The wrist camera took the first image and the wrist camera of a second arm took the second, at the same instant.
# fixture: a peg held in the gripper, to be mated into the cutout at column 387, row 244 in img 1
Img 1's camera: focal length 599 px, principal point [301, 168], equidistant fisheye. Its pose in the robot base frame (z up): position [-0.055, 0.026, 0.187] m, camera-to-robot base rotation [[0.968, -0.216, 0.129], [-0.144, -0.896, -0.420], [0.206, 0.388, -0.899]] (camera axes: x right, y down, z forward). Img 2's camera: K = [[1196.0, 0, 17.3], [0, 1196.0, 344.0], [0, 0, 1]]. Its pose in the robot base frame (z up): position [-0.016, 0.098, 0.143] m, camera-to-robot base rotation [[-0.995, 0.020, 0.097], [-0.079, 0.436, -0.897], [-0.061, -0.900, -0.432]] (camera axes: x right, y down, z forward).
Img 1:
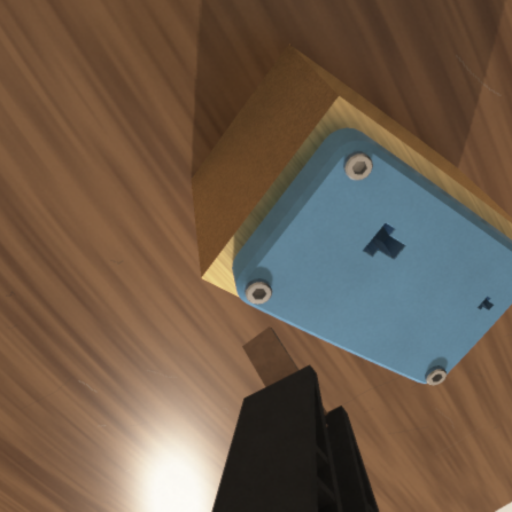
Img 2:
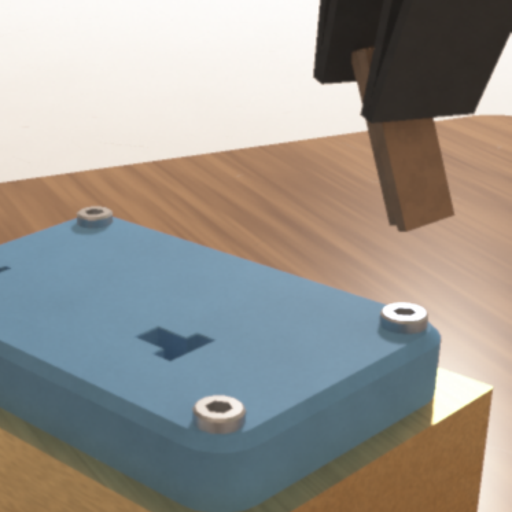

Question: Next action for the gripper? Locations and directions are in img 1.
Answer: Swing the peg's back end 11 degrees to the left and 15 degrees toward the viewer, pivoting on its leading end. Turn it 22 degrees anticlockwise, as seen from its back end. Shift the peg 35.4 mm to the right and 2.6 mm toward the viewer. Then slide it straight in.
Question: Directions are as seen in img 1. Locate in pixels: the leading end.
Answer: [263, 343]
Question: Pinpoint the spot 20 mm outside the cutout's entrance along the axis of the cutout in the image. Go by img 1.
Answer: [417, 291]
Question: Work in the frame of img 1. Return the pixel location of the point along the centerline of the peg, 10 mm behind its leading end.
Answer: [283, 375]
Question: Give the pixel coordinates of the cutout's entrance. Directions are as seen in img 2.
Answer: [169, 340]
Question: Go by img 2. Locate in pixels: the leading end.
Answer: [414, 222]
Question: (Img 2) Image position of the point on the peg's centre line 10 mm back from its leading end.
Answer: [399, 152]
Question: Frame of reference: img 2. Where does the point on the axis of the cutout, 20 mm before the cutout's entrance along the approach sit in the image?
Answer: [168, 203]
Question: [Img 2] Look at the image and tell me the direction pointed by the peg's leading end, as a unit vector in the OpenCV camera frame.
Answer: [0.28, 0.94, 0.20]
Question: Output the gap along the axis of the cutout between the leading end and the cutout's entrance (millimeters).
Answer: 12.7
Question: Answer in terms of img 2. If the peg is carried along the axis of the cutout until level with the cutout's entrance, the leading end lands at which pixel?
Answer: [407, 306]
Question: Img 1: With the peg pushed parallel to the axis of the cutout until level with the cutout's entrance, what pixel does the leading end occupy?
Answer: [255, 310]
